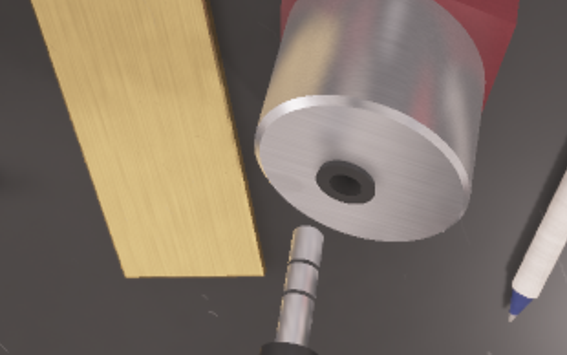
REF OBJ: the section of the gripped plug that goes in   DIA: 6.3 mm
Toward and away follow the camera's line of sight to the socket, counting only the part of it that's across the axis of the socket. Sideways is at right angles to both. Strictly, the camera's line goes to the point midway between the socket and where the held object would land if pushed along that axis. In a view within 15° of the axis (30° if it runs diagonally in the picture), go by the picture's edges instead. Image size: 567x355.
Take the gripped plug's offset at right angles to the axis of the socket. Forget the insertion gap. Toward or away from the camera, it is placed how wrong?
Too far away from the camera
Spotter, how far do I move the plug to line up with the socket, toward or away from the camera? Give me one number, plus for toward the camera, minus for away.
+5.9 mm
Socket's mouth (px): [345, 185]
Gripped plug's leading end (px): [309, 231]
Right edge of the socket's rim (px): [361, 190]
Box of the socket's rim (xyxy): [329, 174, 361, 195]
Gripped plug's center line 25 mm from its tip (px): [293, 332]
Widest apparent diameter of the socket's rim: 34 px
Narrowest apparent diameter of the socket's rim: 19 px
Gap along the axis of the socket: 10.5 mm
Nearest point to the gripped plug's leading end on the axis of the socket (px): [337, 224]
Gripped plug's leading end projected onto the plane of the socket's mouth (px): [318, 193]
